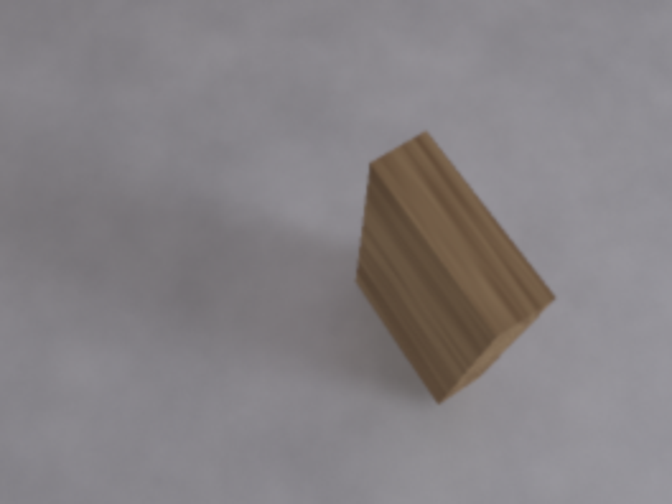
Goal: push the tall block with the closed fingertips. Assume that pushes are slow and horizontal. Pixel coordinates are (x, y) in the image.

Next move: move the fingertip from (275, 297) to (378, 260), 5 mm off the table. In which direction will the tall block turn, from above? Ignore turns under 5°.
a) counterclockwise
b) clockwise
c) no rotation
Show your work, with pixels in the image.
In the image, it goes mostly right.
The center of mass is at (433, 288). Projected to the push's height, it's at (416, 326).
The push's line passes above the center of mass.
Pushing right, above the center of mass, turns it clockwise.
Answer: b
